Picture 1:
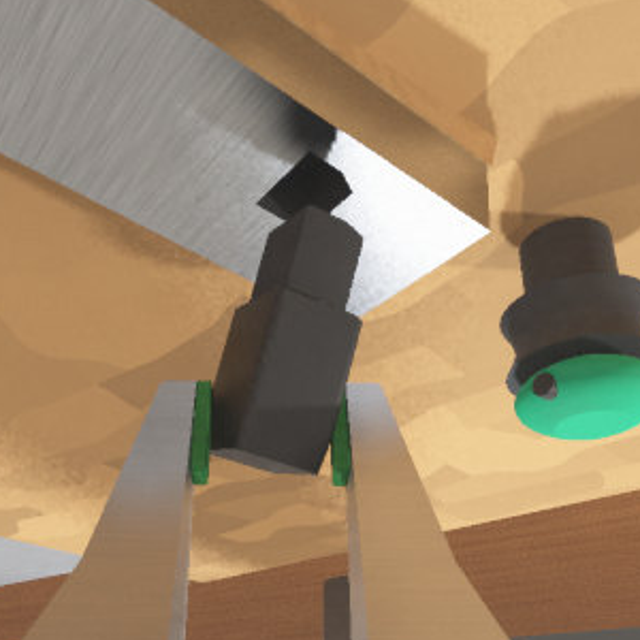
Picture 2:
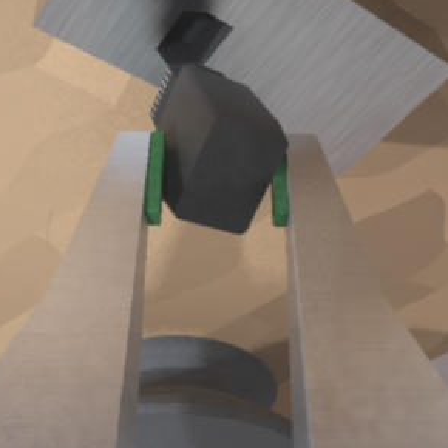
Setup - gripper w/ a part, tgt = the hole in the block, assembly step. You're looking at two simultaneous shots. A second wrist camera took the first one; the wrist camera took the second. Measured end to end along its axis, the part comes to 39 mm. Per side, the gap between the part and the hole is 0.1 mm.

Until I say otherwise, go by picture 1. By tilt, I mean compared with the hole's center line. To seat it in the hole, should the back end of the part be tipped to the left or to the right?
right
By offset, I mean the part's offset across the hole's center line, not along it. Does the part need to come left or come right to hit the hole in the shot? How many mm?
Left, 2.5 mm
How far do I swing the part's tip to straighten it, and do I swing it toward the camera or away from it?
18.3°, away from the camera
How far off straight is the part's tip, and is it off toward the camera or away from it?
18.3°, toward the camera
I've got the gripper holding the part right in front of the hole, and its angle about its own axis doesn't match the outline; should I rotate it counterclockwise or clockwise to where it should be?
Rotate it 8.1° clockwise.
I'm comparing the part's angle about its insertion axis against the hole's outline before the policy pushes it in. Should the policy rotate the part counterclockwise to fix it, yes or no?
No.
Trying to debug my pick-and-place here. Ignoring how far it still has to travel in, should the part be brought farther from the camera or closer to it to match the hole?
Farther
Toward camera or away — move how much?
5.2 mm away from the camera.
